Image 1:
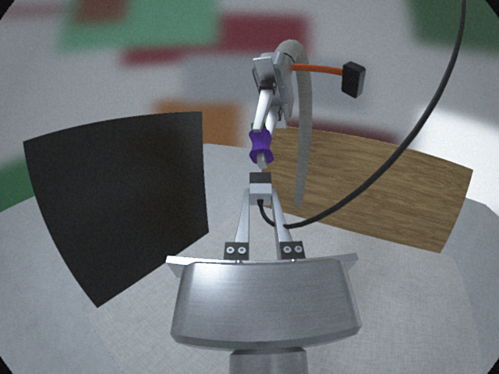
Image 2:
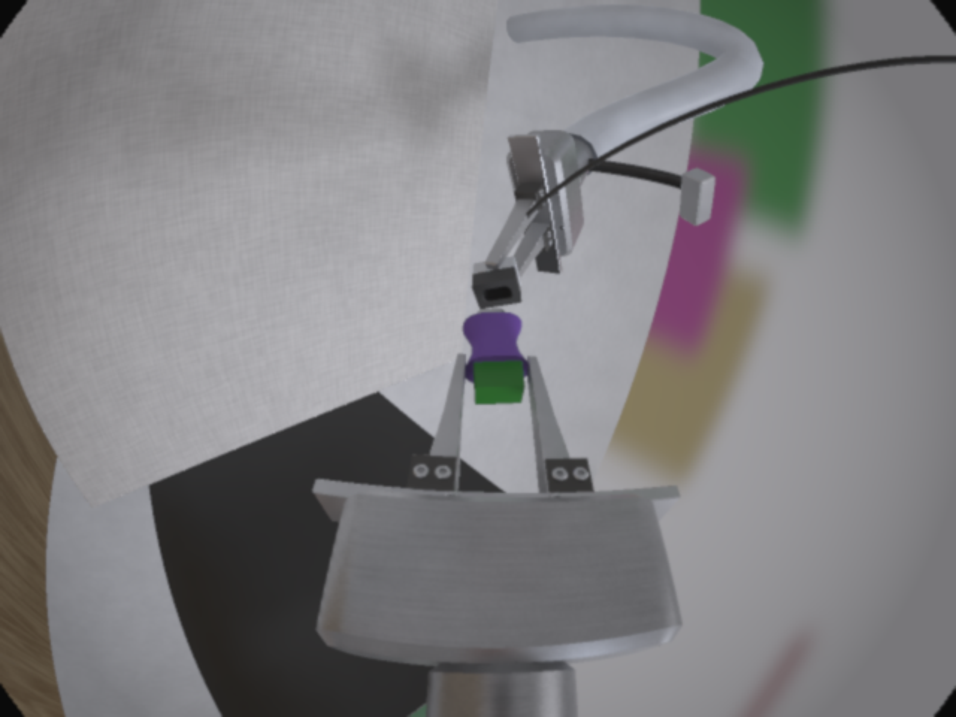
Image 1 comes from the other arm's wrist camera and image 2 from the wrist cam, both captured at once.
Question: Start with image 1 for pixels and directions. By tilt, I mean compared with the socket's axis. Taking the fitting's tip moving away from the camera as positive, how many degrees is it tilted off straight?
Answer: 5°
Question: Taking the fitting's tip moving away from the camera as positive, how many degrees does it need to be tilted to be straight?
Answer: -5°
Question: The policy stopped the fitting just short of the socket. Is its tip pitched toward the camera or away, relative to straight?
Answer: Its tip is pitched away from the camera.
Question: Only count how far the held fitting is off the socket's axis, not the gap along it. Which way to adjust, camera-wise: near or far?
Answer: Near.
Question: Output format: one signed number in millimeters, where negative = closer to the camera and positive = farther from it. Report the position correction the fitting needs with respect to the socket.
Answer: -3.5
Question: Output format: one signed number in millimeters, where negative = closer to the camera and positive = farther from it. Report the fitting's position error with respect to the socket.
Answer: 3.5
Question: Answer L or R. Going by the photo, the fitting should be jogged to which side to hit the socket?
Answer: L
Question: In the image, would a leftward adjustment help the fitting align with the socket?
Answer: Yes
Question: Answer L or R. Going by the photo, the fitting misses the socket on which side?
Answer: R
